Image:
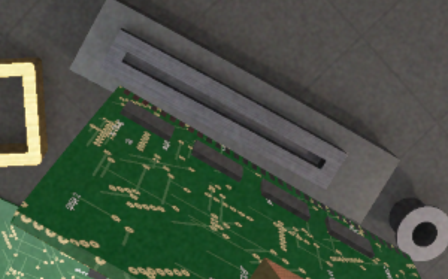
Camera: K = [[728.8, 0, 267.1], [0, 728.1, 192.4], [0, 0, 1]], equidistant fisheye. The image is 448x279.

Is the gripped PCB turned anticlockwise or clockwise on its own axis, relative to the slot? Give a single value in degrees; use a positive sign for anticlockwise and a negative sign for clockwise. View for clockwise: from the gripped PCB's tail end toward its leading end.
-1
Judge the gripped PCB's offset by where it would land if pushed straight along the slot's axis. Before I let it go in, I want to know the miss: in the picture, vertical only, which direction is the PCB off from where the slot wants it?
Up
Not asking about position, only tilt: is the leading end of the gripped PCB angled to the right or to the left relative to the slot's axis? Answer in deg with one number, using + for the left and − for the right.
-6
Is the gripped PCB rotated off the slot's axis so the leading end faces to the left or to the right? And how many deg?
6 degrees right
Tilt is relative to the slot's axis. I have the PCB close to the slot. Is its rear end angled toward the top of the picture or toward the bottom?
Bottom
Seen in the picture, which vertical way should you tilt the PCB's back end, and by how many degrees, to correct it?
Up, 2°
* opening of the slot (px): (226, 112)
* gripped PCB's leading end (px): (268, 176)
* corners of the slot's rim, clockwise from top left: (126, 51), (326, 160), (321, 169), (121, 61)
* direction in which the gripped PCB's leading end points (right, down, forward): [-0.03, -0.34, 0.94]
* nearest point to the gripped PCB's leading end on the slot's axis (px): (259, 191)
